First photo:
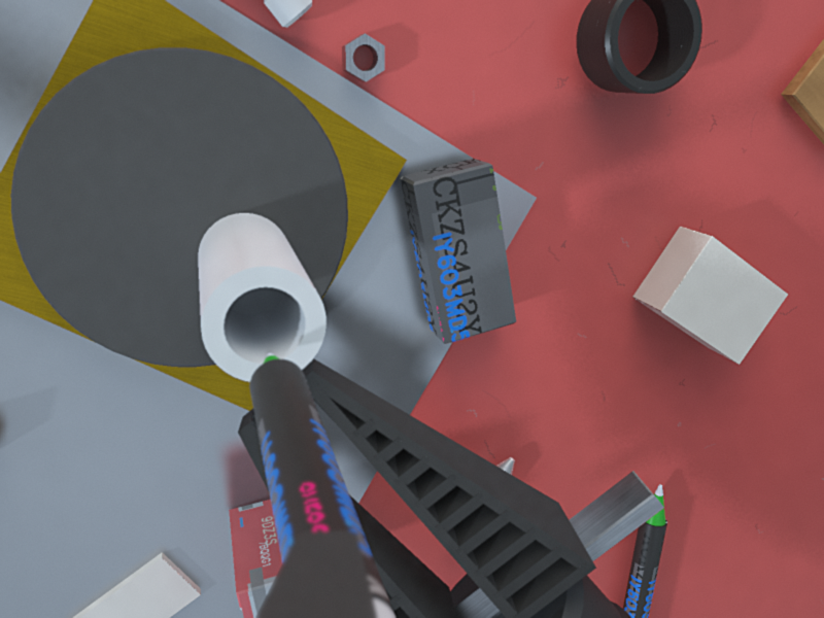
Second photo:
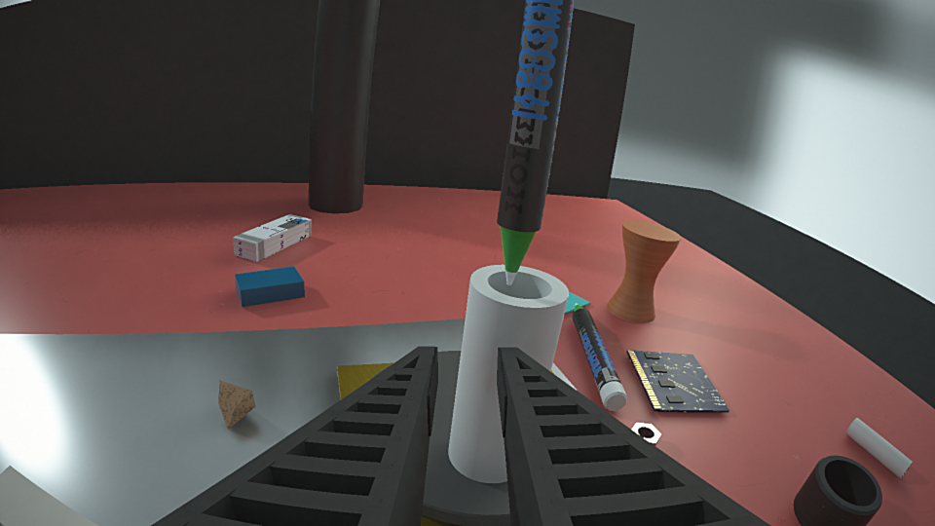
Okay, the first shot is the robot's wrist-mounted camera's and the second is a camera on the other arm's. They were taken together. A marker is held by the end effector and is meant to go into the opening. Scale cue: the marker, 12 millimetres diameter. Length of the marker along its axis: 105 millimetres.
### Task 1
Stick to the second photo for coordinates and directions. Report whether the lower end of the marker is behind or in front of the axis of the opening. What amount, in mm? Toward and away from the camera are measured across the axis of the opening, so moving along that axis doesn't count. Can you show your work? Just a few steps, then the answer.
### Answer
The second photo: leading end at [509, 284], opening at [519, 284]
The first photo: leading end at [269, 355], opening at [265, 325]
Let g be the gap along the axis, d the offset away from the second photo's camera, and s the offset to the right in the second photo
s ≈ -3.1 mm
In the second photo it looks -0.6 mm out along the axis: 0.92 g + 0.4 d = -0.6
In the first photo it looks 7.1 mm out along the axis: 0.33 g - 0.89 d - 0.3 s = 7.1
Solving: g = 2.0 mm, d = -6.2 mm
=> 6.2 mm in front
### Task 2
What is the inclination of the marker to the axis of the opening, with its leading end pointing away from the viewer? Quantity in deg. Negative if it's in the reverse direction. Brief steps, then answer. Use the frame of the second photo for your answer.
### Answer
If it were straight, the marker would be seen about 66° from end-on
It's seen about 66° from end-on
Its tail end leans 66 - 66 = 0°
=> 0
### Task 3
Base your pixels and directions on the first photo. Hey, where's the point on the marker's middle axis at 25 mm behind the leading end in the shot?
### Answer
[281, 398]
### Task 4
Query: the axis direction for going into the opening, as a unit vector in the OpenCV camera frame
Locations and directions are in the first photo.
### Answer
[-0.28, -0.30, 0.91]
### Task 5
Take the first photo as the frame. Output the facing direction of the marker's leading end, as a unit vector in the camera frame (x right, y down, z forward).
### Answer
[-0.28, -0.30, 0.91]
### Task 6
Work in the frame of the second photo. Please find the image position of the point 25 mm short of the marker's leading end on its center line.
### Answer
[522, 198]
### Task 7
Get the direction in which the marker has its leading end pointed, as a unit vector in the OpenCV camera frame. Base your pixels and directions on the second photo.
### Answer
[-0.11, 0.92, 0.37]
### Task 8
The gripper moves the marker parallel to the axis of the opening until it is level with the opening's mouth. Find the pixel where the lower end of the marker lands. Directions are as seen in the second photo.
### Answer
[508, 291]
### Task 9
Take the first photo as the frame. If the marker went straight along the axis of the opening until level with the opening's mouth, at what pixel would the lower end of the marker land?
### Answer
[268, 352]
